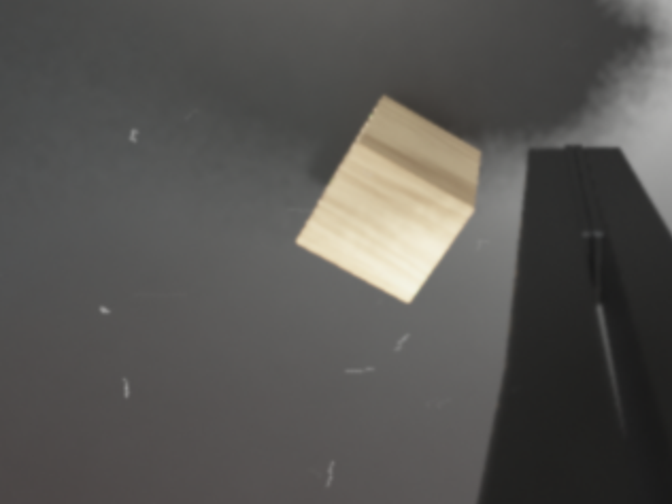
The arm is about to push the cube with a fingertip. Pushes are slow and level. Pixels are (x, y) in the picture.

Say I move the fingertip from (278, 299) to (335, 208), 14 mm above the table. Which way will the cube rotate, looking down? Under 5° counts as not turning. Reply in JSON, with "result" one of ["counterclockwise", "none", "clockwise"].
{"result": "clockwise"}
